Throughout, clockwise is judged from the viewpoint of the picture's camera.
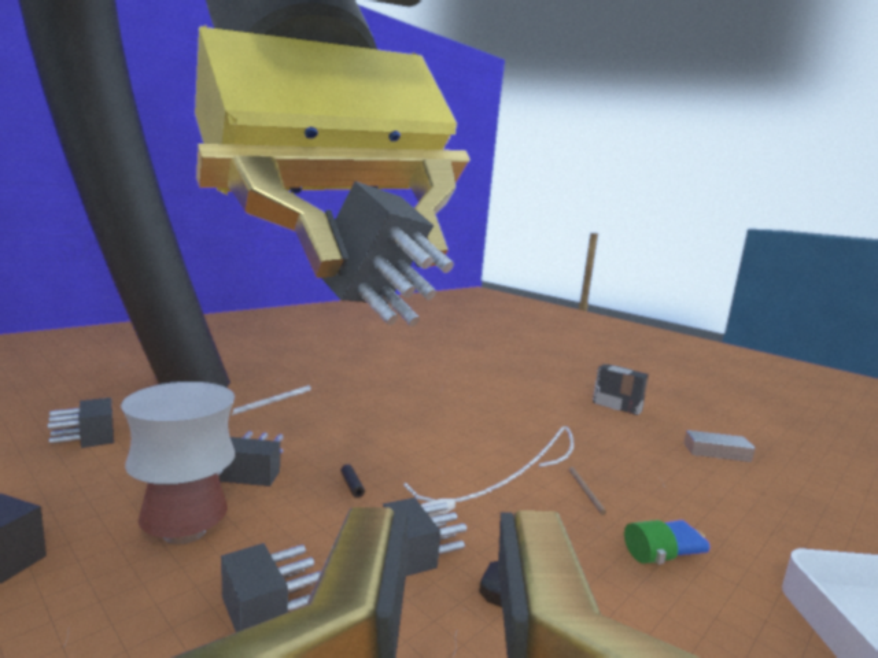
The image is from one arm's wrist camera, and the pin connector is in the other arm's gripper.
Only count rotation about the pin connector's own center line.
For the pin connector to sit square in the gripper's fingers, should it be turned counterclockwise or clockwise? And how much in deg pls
22 deg counterclockwise
